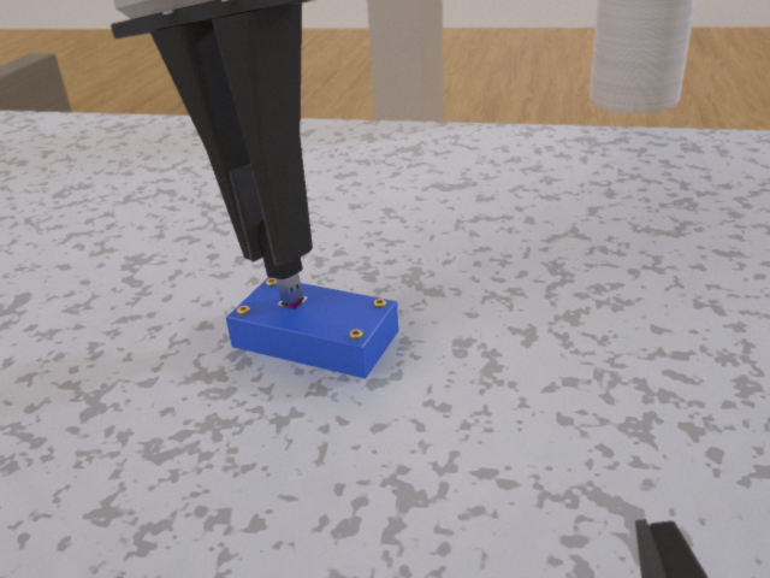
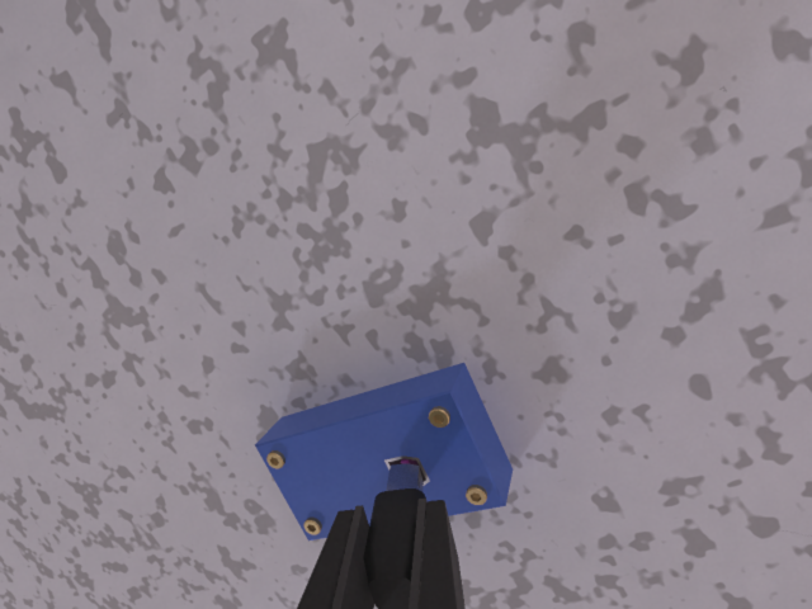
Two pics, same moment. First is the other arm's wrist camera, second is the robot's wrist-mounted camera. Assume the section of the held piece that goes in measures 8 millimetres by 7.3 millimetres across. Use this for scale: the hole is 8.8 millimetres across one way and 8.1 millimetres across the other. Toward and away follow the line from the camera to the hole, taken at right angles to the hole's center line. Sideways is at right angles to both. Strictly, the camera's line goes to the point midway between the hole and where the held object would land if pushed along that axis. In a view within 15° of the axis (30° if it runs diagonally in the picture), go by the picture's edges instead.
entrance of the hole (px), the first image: (292, 301)
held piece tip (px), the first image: (291, 299)
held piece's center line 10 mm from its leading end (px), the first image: (286, 277)
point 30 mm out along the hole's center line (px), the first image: (282, 239)
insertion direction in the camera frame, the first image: [0.05, 0.84, 0.53]
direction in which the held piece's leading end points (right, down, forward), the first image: [0.17, 0.92, 0.36]
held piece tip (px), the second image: (407, 475)
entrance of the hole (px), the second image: (408, 473)
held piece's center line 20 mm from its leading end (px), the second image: (400, 535)
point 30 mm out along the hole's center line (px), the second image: (366, 559)
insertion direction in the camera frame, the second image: [0.30, -0.34, 0.89]
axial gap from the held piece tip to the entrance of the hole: 1.0 mm
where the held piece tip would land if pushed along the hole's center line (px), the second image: (408, 473)
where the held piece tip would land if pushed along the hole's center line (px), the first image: (291, 301)
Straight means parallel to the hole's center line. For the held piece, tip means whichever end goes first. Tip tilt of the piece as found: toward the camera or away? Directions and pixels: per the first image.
As found, the tip is tilted 12° toward the camera.
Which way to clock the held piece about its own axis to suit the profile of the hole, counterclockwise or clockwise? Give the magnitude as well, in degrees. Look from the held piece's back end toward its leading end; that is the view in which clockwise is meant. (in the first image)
14° counterclockwise
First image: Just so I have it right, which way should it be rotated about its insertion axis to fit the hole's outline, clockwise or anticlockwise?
Anticlockwise
